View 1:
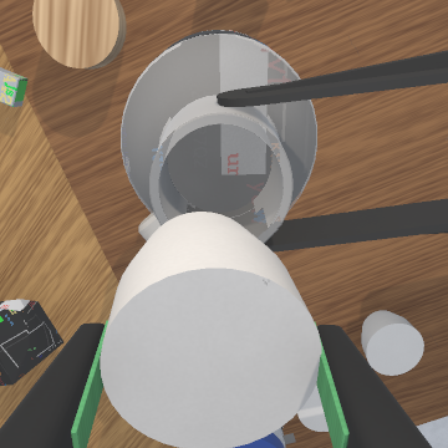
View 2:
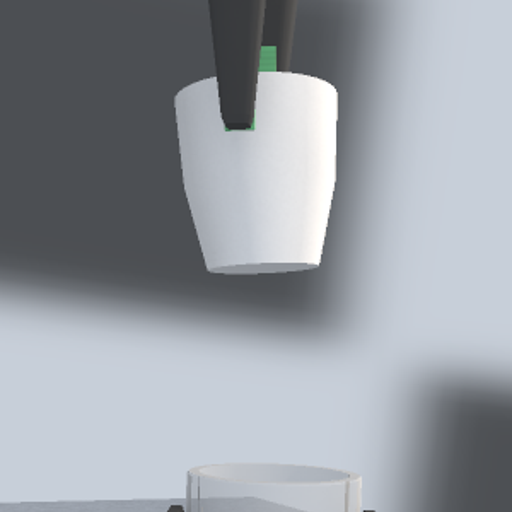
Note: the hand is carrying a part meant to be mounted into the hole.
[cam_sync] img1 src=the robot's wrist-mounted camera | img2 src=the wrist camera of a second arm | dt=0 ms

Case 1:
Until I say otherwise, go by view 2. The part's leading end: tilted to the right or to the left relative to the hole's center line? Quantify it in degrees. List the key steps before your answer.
Leading end at (263, 268)
30 mm back along its center line: (257, 126)
If it were straight, that would be at (267, 128)
The difference has a component of 10.7 px to the left
At about 4.6 px/mm, that's 10.7 / 4.6 = 2.3 mm
Its rear end leans asin(2.3 / 30) = 4° that way, so its leading end points to the right
Final answer: 4 deg right

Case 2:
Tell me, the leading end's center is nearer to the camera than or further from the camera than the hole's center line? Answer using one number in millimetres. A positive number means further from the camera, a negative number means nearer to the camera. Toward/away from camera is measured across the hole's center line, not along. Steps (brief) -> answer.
View 2: leading end at (263, 268), hole at (274, 472)
View 1: leading end at (200, 269), hole at (221, 190)
Let g be the gap along the axis, d the offset away from view 2's camera, and s the offset to the right in view 2
s ≈ -4.0 mm
In view 2 it looks 45.2 mm out along the axis: 0.99 g + 0.11 d = 45.2
In view 1 it looks -4.9 mm across the axis (right is positive): -1.0 d - 0.06 s = -4.9
Solving: g = 45.1 mm, d = 5.1 mm
Final answer: 5.1

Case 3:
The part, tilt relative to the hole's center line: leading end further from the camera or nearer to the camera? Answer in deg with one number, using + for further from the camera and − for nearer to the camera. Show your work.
Leading end at (263, 268)
30 mm back along its center line: (257, 126)
If it were straight, that would be at (267, 128)
The difference has a component of 2.8 px nearer to the camera
At about 1.55 px/mm, that's 2.8 / 1.55 = 1.8 mm
Its rear end leans asin(1.8 / 30) = 3° that way, so its leading end points further from the camera
Final answer: 3
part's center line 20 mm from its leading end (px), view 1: (206, 318)
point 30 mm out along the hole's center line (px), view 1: (222, 225)
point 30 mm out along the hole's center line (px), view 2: (279, 335)
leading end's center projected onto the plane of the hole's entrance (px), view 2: (256, 469)
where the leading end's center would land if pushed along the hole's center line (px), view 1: (203, 206)

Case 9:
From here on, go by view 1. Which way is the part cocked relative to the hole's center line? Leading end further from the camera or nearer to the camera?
nearer

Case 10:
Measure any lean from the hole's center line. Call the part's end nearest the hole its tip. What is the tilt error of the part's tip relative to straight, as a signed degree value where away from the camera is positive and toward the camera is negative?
-4°
